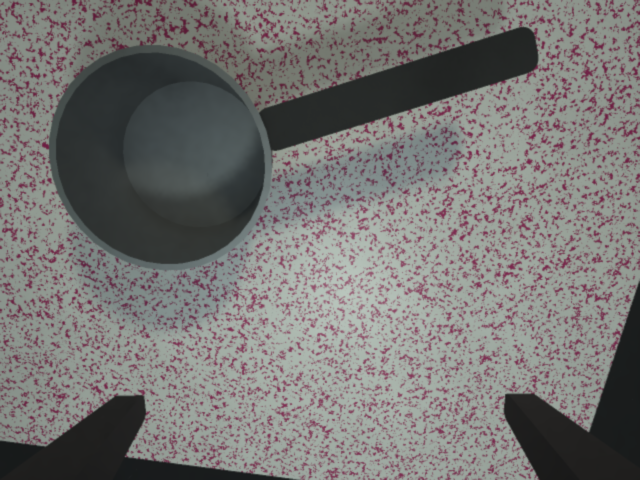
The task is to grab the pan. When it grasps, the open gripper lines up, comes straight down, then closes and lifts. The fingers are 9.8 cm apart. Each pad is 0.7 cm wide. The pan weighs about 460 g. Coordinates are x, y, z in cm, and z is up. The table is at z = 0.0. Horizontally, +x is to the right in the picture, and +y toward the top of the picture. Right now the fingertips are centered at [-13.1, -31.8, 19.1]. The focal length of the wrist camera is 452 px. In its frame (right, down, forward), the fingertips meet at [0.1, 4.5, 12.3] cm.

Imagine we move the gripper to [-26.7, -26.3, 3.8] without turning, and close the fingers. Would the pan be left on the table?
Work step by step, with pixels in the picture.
Open fingertips: [3, 162] and [172, 161]
Their height above the table: 3.8 cm
Way in: clear.
The fingers overlap it by 3.0 cm from their tips.
Width at the pads: 0.6 cm
Once gripped, the pads press on it about 5° from head-on.
Weight: about 460 g
Center of mass: [200, 154], 6.3 cm horizontally from the middle of where it's gripped
The pads can hold that.
Answer: No.
